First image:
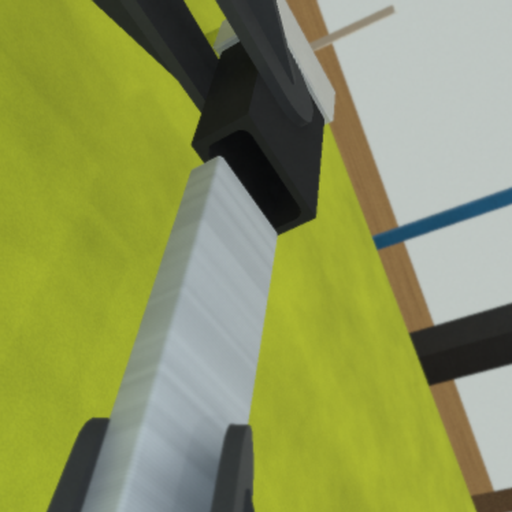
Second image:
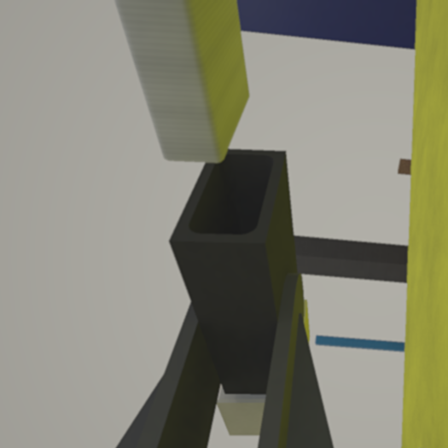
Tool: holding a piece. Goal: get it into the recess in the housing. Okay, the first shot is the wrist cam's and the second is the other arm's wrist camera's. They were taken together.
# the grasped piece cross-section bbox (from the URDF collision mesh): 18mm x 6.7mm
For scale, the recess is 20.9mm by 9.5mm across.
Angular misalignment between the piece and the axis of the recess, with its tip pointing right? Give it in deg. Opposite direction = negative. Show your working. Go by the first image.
Tip at (235, 204)
50 mm back along its center line: (185, 420)
If it were straight, that would be at (187, 419)
The difference has a component of 2.4 px left
At about 7.92 px/mm, that's 2.4 / 7.92 = 0.3 mm
Its back end leans asin(0.3 / 50) = 0° that way
Final answer: 0
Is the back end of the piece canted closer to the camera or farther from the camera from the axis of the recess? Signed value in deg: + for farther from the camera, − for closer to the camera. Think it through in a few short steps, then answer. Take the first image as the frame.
If it were straight, the piece would be seen about 34° from end-on
It's seen about 34° from end-on
Its back end leans 34 - 34 = 0°
Final answer: 0
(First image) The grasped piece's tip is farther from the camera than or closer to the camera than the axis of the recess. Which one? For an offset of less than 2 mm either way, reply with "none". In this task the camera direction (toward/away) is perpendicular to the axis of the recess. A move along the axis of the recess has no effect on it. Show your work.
The first image: tip at (235, 204), recess at (256, 183)
The second image: tip at (211, 124), recess at (235, 189)
Let g be the gap along the axis, d the offset away from the first image's camera, and s the offset to the right in the first image
s ≈ -2.8 mm
In the first image it looks 4.3 mm out along the axis: 0.53 g + 0.85 d + 0.02 s = 4.3
In the second image it looks 8.5 mm out along the axis: 0.82 g + 0.26 d + 0.5 s = 8.5
Solving: g = 13.0 mm, d = -3.0 mm
Final answer: closer
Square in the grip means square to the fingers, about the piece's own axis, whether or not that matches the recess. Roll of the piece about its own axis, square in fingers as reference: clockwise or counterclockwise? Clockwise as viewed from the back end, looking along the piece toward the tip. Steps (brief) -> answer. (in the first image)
Across its tip, its midline runs from (204, 162) to (264, 242)
Square in the fingers, that would run from (232, 156) to (238, 246)
So it's rolled about 32° counterclockwise
Final answer: counterclockwise
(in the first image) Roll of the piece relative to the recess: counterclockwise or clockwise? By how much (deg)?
0 degrees
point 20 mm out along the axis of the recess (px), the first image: (243, 244)
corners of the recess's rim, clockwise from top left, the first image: (203, 148), (245, 125), (304, 215), (265, 233)
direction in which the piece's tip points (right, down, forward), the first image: [0.02, -0.76, 0.65]
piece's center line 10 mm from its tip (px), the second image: (194, 41)
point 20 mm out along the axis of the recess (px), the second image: (208, 56)
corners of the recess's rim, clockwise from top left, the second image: (219, 153), (275, 155), (254, 235), (184, 233)
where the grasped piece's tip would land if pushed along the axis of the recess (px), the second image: (229, 205)
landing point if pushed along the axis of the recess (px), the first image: (244, 166)
